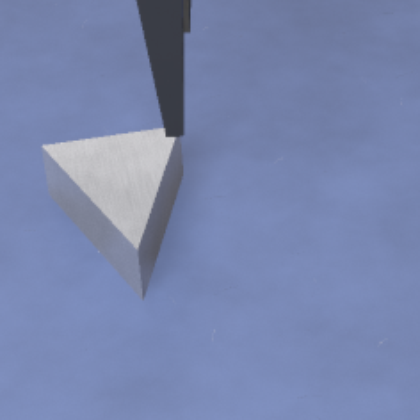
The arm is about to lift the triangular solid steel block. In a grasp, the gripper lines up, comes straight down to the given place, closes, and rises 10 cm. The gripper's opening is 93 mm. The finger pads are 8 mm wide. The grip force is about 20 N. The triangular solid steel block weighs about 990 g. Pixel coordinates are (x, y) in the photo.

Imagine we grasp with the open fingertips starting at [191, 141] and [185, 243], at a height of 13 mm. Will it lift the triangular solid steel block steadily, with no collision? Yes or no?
No
